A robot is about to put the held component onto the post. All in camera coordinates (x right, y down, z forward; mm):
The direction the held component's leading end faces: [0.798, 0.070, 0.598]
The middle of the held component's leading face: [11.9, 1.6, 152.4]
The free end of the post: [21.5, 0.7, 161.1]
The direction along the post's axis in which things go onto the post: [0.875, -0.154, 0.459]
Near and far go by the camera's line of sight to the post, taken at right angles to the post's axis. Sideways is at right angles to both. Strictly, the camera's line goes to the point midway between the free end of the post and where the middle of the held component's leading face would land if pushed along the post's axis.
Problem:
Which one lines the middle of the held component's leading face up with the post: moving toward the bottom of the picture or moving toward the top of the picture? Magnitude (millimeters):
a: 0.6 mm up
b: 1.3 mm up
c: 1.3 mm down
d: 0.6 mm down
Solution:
d
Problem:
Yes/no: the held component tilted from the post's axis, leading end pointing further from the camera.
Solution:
yes
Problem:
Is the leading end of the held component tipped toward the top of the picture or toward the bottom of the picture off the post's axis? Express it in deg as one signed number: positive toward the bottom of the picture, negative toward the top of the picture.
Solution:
11.7
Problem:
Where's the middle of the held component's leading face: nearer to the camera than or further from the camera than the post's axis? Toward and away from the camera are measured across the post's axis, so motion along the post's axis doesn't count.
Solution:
nearer
